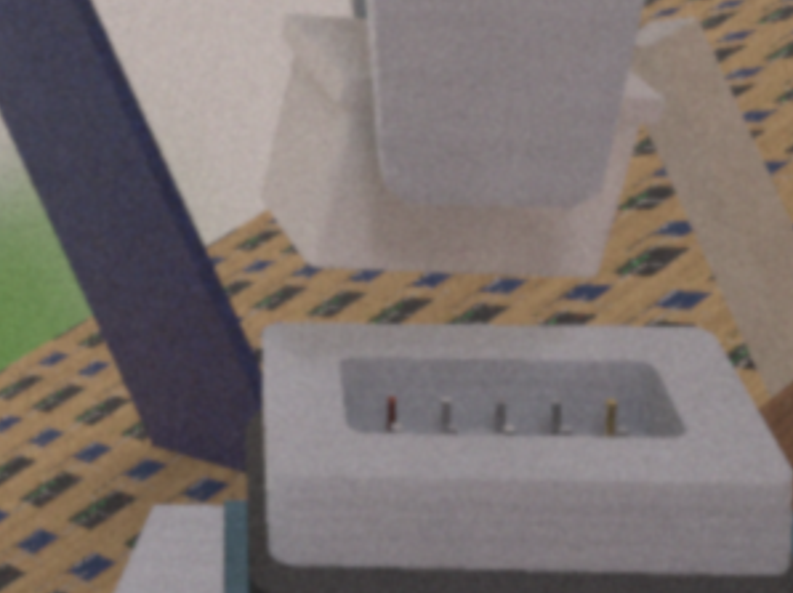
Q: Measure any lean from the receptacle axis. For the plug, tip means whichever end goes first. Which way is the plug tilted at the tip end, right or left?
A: Left
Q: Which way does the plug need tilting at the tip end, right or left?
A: Right
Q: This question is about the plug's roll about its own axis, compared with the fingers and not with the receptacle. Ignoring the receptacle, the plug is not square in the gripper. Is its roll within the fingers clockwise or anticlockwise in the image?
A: Anticlockwise
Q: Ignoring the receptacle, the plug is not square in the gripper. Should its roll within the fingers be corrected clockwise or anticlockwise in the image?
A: Clockwise
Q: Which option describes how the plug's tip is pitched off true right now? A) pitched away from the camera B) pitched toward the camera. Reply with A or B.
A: A
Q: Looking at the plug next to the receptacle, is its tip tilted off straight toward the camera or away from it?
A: Its tip is tilted off away from the camera.
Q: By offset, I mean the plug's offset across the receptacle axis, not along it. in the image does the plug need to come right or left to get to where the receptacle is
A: right
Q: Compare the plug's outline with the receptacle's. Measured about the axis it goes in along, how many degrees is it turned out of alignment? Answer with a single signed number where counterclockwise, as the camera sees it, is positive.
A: +19 degrees
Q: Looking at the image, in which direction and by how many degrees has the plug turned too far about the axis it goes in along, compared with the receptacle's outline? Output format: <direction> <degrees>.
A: counterclockwise 19
